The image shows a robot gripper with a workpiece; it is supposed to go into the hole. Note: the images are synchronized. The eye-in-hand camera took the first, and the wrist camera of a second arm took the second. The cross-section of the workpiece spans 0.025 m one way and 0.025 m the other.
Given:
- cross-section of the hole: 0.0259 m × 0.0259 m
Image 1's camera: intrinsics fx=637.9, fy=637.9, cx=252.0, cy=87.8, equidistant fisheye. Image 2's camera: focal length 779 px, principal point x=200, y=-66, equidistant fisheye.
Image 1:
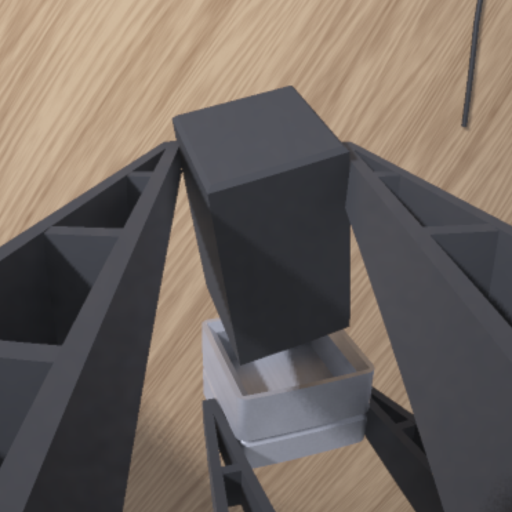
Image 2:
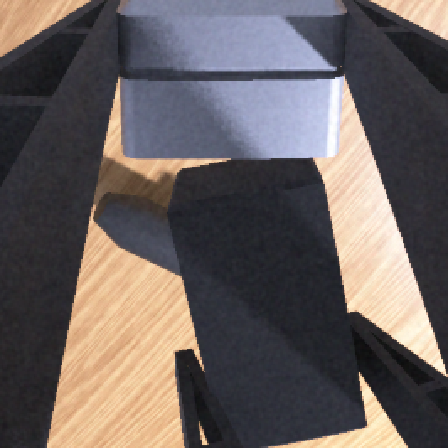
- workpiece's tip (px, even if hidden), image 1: x=275, y=308
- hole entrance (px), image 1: x=284, y=346
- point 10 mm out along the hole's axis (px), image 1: x=286, y=310
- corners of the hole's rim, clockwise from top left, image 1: x=216, y=325, x=313, y=309, x=358, y=365, x=248, y=389
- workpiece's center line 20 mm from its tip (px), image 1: x=268, y=246
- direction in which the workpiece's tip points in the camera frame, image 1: [0.10, 0.86, 0.50]
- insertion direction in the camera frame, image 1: [-0.02, 0.98, 0.22]
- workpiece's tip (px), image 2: x=242, y=173
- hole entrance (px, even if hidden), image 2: x=227, y=113
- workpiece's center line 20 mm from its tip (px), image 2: x=264, y=277
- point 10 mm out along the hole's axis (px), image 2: x=227, y=166
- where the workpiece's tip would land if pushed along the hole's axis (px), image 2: x=244, y=114
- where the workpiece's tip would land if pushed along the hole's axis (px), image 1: x=273, y=348
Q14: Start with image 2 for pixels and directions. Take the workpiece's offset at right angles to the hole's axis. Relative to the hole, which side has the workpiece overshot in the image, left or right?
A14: Right
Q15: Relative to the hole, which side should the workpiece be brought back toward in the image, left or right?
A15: Left
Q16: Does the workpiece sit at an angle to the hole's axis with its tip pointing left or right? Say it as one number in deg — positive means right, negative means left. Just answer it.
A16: -12
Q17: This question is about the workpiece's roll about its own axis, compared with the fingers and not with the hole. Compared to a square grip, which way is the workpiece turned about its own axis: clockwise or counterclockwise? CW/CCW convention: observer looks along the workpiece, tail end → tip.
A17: counterclockwise
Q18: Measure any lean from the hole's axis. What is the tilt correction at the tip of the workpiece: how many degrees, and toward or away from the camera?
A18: 14° toward the camera
